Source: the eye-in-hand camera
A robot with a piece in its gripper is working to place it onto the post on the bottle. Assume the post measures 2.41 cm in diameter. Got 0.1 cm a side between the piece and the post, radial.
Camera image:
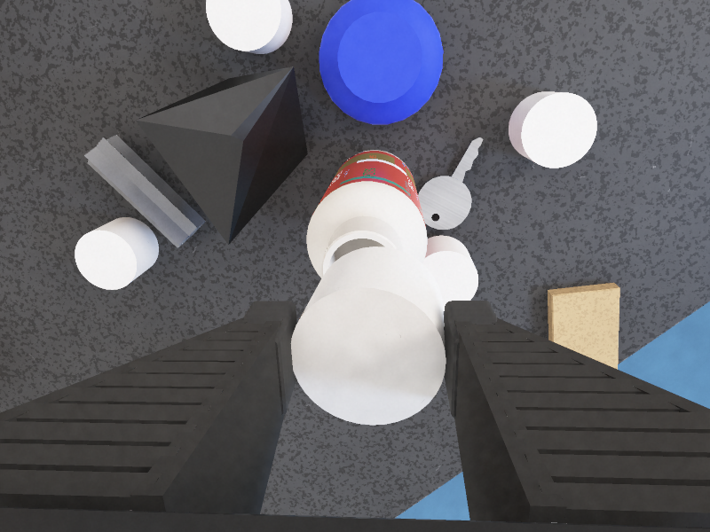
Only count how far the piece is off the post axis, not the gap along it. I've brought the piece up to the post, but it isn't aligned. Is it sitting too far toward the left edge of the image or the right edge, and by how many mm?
The right edge, 5.2 mm
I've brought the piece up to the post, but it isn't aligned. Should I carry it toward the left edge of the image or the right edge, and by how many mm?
The left edge, 5.2 mm
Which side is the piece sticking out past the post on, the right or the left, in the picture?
right
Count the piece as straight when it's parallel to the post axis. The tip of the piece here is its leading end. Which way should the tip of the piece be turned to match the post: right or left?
Left
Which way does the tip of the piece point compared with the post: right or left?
Right
